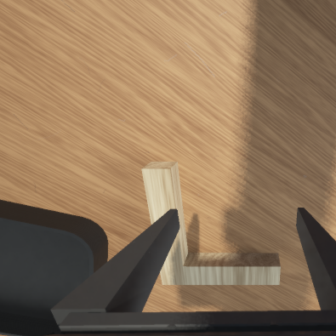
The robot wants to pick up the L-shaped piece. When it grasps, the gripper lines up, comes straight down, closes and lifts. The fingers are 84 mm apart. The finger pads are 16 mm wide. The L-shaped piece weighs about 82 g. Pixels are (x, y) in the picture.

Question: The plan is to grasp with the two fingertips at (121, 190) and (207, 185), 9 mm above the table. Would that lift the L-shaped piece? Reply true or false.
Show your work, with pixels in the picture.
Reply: Way in: clear.
The fingers overlap it by 15 mm from their tips.
Width at the pads: 25 mm
Once gripped, the pads press on it head-on.
Weight: about 82 g
Center of mass: (198, 246), 71 mm horizontally from the middle of where it's gripped
The pads can hold that.
Answer: true
